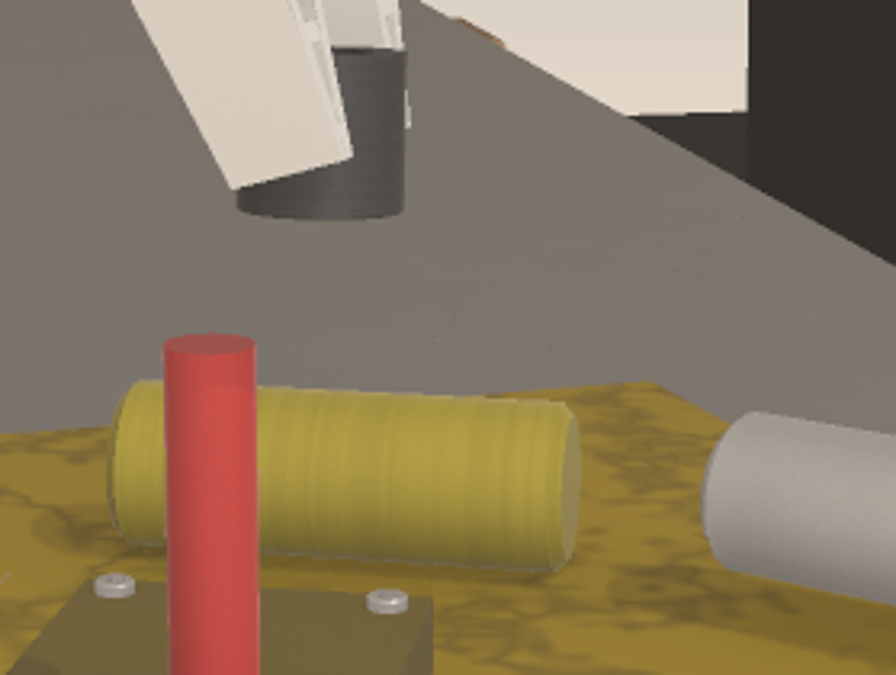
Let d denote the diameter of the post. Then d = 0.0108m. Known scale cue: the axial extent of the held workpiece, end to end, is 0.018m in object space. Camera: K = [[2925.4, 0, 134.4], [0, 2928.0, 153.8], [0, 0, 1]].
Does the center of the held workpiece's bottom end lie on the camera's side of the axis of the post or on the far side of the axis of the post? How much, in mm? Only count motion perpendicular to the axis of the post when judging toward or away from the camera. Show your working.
Lower end at [319, 210], post at [209, 343]
Gap along the axis ≈ 16.5 mm
Pushed straight on, it lands at [321, 352]
Its miss has a component of 9.8 px towards the camera
Scale that way ≈ 1.99 px/mm
Offset = 9.8 / 1.99 = 4.9 mm
Answer: camera's side, 4.9 mm
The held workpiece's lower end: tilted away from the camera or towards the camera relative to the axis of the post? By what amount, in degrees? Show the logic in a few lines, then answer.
If it were straight, the held workpiece would be seen about 80° from end-on
It's seen about 83° from end-on
Its tail end leans 83 - 80 = 3° away from the camera, so its lower end points towards the camera
Answer: towards, 3°
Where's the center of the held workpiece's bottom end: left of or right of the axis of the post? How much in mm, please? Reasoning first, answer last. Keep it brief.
Lower end at [319, 210], post at [209, 343]
Gap along the axis ≈ 16.5 mm
Pushed straight on, it lands at [321, 352]
Its miss has a component of 111.8 px right
Scale that way ≈ 8.73 px/mm
Offset = 111.8 / 8.73 = 12.8 mm
Answer: right, 12.8 mm
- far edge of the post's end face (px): [210, 333]
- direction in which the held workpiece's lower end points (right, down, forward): [-0.01, 0.99, 0.10]
